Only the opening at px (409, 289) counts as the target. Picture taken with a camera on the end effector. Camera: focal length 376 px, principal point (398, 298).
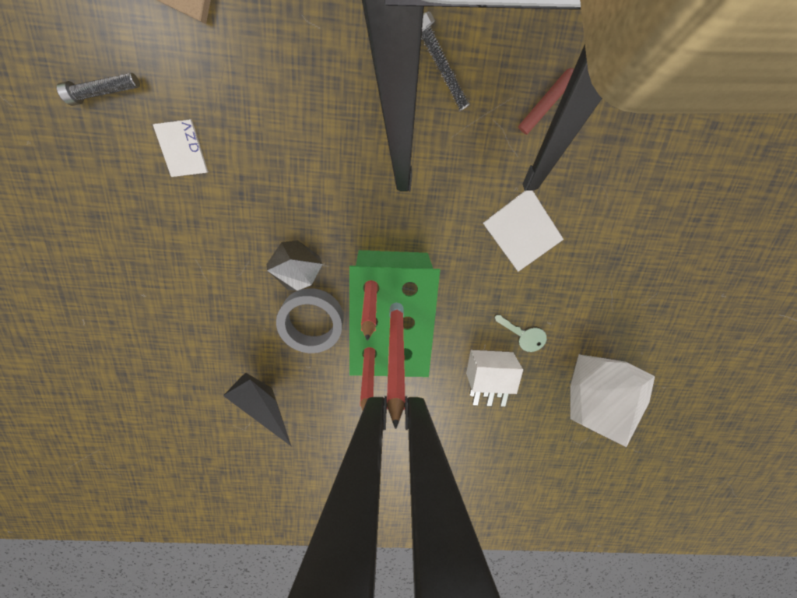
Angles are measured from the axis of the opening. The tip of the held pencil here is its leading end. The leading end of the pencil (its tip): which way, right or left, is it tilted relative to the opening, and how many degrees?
Right, 2°
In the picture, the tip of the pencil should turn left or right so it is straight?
left
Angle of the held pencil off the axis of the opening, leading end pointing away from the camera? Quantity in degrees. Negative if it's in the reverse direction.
1
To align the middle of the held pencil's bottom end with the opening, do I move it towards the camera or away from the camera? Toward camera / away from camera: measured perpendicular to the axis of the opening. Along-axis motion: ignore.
Towards
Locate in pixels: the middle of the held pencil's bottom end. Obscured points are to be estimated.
(396, 308)
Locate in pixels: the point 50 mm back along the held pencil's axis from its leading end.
(396, 349)
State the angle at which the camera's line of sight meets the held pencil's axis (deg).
25°
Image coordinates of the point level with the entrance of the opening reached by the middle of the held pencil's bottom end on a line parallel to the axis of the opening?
(396, 301)
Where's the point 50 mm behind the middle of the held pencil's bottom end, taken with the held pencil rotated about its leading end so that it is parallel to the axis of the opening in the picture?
(399, 350)
